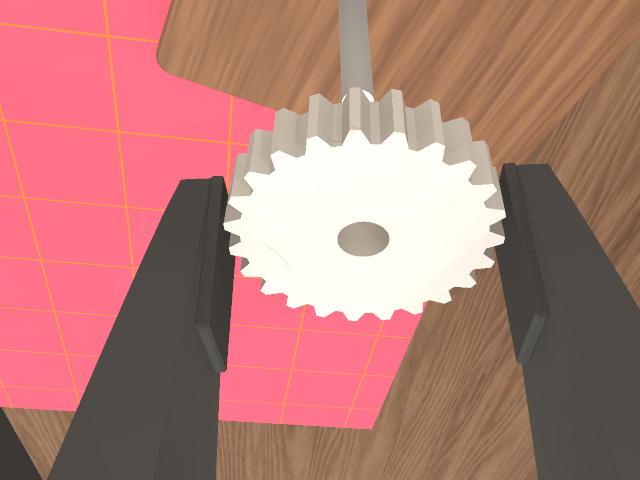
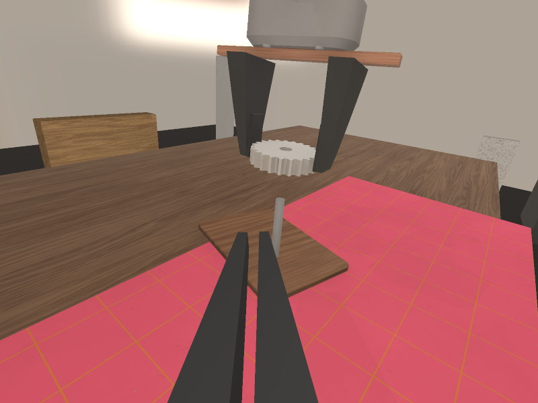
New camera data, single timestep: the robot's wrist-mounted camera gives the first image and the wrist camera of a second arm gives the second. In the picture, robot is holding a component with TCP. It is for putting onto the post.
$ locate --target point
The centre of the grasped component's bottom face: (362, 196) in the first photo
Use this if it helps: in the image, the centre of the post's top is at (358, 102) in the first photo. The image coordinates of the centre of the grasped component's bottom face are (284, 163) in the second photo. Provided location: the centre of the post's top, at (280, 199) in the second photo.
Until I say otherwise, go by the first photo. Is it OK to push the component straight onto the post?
Yes. It's lined up and straight, so guide it straight on.
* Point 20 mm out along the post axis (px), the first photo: (362, 168)
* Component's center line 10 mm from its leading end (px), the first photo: (363, 237)
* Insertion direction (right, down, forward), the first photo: [0.00, -0.76, 0.65]
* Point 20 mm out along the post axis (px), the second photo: (282, 173)
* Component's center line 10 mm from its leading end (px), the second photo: (285, 149)
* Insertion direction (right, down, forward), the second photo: [-0.08, 0.91, 0.41]
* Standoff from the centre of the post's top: 27.9 mm
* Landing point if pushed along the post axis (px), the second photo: (280, 199)
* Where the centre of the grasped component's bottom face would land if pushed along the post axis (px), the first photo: (357, 101)
